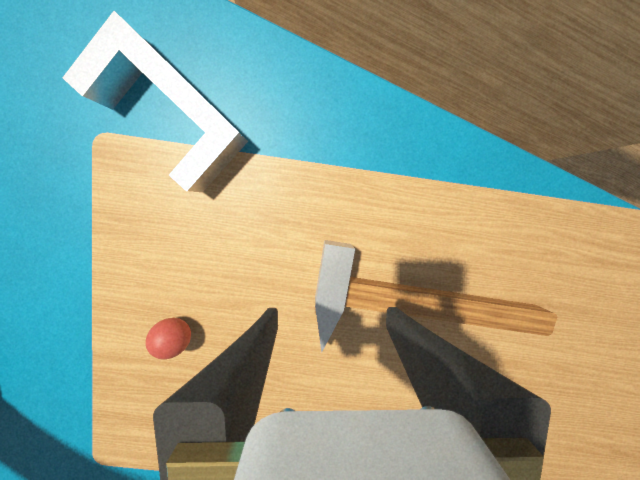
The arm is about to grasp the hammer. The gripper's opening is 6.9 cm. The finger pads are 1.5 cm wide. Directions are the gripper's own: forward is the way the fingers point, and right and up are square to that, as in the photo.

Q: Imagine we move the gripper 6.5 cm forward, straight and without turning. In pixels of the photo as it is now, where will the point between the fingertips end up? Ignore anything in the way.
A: [327, 284]

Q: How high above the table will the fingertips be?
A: 0.7 cm

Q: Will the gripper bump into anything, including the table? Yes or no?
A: Yes
